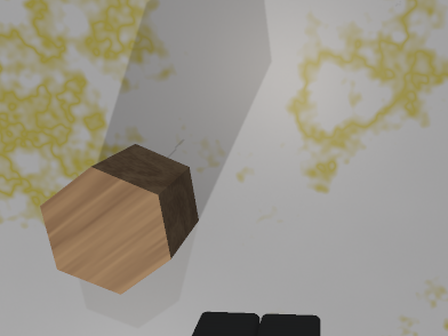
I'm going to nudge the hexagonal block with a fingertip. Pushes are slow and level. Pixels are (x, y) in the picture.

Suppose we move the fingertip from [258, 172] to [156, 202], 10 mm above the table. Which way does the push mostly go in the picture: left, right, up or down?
left

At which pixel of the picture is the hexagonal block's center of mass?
[128, 214]

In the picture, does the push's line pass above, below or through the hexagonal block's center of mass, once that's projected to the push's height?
Through it

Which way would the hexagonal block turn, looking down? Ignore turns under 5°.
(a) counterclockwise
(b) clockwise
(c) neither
c
